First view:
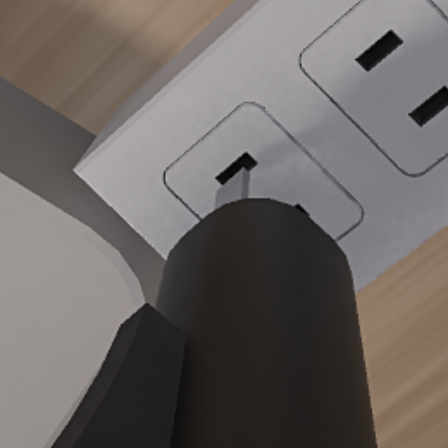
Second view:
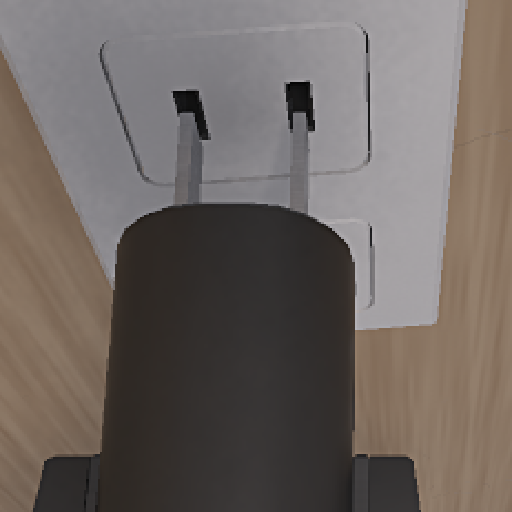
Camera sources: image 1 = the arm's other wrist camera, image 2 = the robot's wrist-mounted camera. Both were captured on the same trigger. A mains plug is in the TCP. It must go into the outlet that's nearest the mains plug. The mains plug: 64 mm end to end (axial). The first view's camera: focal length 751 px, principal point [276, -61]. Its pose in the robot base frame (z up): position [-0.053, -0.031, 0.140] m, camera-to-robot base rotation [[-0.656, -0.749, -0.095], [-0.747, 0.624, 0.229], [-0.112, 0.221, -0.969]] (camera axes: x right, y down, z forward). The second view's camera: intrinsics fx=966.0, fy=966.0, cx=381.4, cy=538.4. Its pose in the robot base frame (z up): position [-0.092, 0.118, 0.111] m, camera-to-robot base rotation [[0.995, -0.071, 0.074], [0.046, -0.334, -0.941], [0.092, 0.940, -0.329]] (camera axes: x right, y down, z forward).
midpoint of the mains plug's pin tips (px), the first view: [260, 205]
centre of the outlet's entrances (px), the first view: [262, 196]
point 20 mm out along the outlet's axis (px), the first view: [244, 272]
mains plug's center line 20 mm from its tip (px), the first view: [257, 287]
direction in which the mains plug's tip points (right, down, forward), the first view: [0.00, -0.24, 0.97]
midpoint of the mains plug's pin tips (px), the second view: [246, 128]
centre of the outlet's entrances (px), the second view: [245, 111]
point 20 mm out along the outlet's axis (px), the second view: [254, 256]
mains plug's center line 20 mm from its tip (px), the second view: [239, 282]
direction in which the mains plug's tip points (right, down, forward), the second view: [0.00, -0.96, 0.27]
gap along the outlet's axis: 3 mm
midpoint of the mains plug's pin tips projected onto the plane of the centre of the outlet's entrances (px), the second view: [245, 111]
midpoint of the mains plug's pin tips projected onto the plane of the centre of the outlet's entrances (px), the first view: [262, 196]
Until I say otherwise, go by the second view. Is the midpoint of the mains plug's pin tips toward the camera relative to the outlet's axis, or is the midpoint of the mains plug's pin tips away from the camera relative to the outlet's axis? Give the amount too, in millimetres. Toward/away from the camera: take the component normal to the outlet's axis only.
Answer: 0 mm
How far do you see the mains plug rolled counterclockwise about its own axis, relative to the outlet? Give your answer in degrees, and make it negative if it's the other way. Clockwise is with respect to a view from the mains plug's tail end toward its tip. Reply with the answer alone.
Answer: 0
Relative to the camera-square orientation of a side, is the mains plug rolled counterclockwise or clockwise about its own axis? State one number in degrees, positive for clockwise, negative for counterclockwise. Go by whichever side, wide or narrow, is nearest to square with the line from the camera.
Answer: -9
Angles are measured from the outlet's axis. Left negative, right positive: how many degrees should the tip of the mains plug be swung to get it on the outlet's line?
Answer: -5°
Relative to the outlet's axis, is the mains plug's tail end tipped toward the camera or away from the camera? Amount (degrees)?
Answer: 4 deg away
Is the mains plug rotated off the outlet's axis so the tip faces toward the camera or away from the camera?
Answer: toward
